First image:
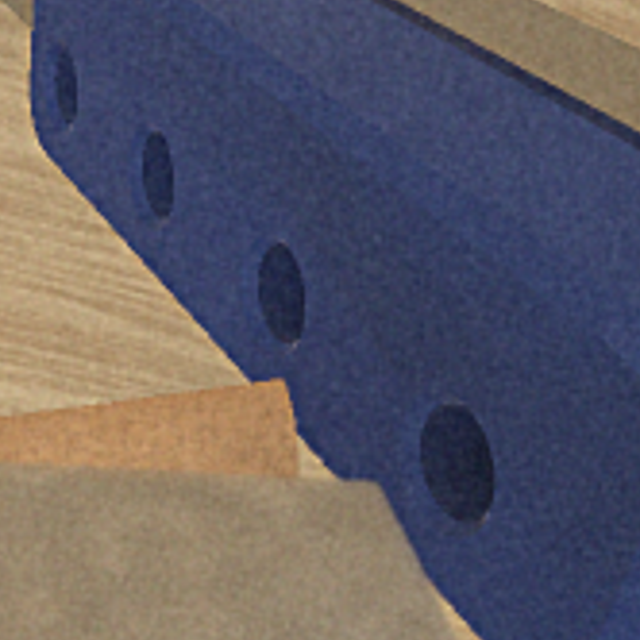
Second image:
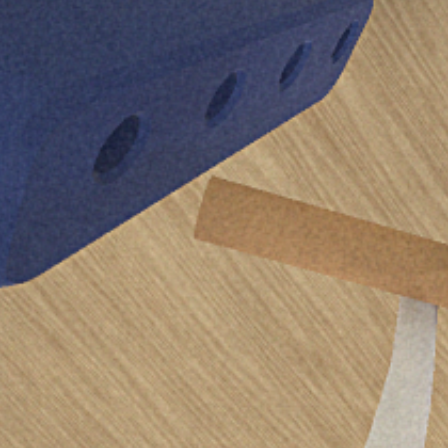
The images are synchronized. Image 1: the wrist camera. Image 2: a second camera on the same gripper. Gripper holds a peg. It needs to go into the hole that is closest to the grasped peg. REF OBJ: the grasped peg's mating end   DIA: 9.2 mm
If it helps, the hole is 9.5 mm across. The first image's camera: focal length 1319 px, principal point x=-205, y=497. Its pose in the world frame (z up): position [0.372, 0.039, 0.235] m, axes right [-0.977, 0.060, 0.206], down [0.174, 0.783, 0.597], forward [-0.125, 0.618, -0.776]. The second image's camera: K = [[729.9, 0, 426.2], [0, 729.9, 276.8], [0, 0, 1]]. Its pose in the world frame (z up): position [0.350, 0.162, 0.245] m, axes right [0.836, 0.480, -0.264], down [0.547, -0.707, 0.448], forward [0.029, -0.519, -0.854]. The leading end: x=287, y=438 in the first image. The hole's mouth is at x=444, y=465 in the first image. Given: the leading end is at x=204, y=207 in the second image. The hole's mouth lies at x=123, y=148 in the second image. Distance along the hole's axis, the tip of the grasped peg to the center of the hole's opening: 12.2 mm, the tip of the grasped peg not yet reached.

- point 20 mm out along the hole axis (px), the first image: x=203, y=510
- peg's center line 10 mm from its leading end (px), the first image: x=153, y=455
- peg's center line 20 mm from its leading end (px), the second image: x=342, y=246
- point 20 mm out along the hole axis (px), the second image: x=249, y=230
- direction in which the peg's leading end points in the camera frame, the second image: [-0.95, -0.27, -0.19]
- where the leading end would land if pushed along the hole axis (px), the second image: x=130, y=159
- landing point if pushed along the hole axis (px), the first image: x=431, y=412
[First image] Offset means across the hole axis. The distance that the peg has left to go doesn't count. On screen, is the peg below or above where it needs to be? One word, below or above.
above
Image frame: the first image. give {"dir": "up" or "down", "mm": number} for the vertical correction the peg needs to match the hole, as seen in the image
{"dir": "down", "mm": 4}
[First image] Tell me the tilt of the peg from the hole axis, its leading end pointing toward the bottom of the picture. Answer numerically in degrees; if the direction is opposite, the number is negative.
4
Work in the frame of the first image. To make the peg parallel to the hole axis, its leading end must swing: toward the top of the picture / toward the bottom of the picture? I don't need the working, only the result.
up
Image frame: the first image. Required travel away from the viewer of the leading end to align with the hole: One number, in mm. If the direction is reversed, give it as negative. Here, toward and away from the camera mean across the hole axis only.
0
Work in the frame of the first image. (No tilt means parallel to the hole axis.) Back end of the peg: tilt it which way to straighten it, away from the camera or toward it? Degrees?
Toward the camera, 19°
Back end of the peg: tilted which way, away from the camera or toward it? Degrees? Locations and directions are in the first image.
Away from the camera, 19°
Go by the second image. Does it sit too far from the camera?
Yes.
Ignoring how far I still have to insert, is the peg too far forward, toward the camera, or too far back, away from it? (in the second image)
It's too far back.
